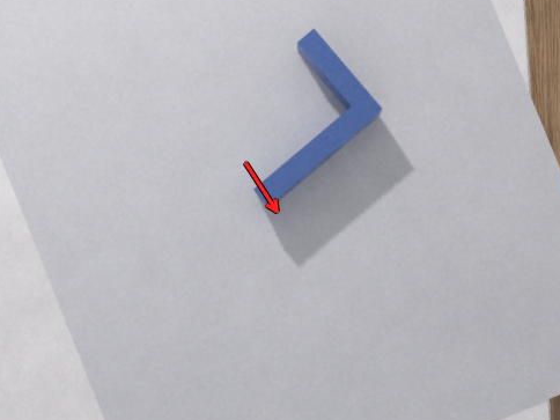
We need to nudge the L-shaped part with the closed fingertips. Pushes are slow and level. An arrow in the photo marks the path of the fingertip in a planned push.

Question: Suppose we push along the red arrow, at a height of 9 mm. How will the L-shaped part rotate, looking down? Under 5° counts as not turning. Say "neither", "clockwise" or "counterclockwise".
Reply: counterclockwise
